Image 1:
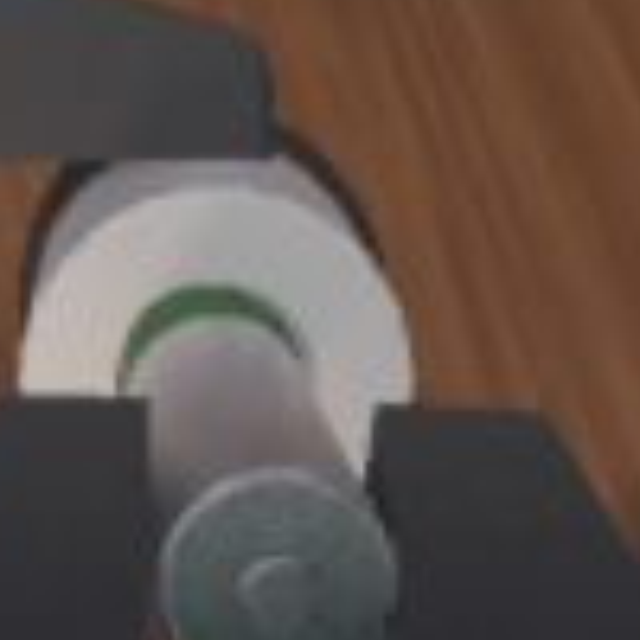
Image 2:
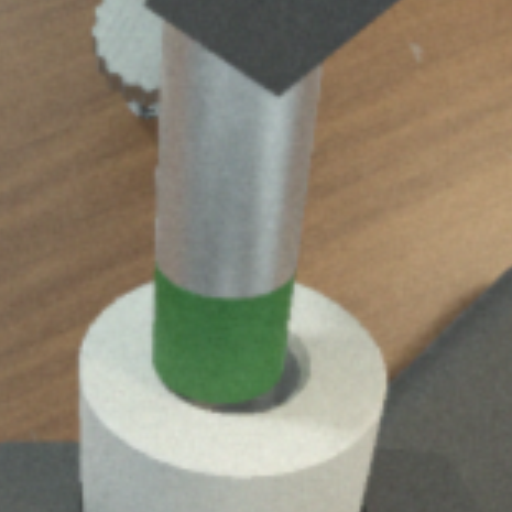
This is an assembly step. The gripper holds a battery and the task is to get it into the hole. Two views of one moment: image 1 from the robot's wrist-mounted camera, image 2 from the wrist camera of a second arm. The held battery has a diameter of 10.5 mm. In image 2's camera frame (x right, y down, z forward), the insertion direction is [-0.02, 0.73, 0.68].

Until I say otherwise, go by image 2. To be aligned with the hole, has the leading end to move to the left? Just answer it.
No
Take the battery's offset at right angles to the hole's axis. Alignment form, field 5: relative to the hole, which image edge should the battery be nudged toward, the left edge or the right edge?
Right edge
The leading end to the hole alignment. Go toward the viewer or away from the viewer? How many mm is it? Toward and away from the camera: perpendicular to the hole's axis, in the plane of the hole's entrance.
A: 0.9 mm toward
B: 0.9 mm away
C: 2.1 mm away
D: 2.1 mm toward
B
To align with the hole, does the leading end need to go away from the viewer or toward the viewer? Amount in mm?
Away, 0.9 mm
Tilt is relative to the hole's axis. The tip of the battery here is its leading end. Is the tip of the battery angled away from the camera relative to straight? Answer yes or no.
no
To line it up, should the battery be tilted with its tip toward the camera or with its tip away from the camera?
Tilt it 2° with its tip away from the camera.
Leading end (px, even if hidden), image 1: [203, 365]
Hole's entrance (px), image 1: [216, 383]
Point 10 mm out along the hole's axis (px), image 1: [223, 422]
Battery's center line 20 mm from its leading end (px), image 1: [231, 446]
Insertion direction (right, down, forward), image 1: [0.00, -0.17, 0.99]
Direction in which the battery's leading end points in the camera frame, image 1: [-0.04, -0.17, 0.98]
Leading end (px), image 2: [217, 363]
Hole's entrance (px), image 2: [232, 360]
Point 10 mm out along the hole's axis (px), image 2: [242, 259]
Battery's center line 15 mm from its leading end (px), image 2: [230, 200]
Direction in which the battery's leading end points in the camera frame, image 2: [-0.02, 0.76, 0.65]
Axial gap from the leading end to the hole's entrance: 0.3 mm
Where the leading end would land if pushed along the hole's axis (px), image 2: [217, 366]
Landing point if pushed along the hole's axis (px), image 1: [203, 363]
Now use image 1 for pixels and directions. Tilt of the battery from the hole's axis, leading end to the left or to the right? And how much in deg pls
Left, 2 degrees
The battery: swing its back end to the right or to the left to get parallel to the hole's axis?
Left
